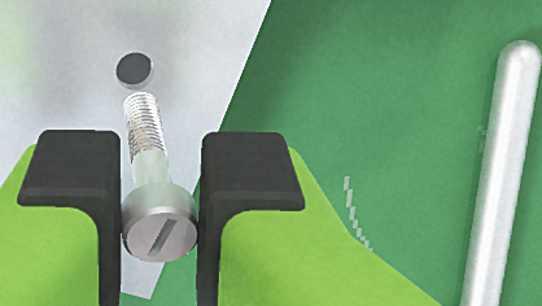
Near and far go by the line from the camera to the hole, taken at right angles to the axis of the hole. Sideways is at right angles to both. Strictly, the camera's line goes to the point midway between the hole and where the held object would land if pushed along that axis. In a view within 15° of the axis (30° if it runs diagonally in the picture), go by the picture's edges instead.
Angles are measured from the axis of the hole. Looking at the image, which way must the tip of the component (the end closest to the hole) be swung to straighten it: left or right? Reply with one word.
left
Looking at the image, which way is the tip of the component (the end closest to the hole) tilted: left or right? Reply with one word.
right
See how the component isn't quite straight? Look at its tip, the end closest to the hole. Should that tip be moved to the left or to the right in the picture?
Left
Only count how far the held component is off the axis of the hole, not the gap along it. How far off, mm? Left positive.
1.0 mm
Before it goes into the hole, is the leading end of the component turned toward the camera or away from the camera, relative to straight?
toward
